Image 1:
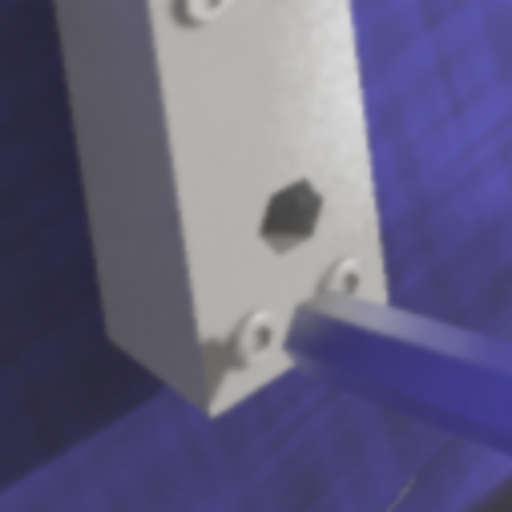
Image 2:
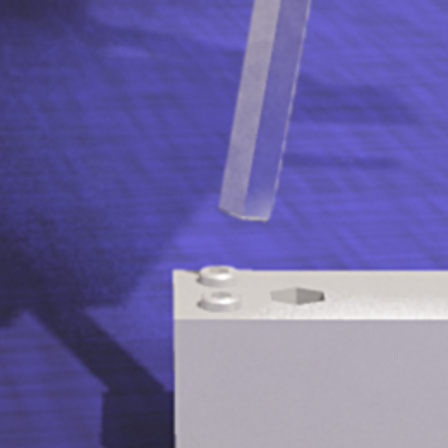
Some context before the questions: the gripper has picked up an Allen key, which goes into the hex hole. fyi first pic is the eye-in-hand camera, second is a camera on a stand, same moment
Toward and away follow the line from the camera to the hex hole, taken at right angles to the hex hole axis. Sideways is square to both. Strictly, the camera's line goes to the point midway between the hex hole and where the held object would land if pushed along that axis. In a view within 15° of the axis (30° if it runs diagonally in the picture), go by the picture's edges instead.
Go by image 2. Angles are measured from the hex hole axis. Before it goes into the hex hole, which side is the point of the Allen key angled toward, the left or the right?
It's angled toward the left.

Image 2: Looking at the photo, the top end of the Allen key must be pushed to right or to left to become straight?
left

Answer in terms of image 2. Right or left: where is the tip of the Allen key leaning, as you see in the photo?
left

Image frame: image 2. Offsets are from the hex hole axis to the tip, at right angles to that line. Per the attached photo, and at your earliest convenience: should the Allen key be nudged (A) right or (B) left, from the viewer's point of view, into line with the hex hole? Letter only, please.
A

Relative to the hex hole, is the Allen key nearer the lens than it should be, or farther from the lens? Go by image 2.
Farther
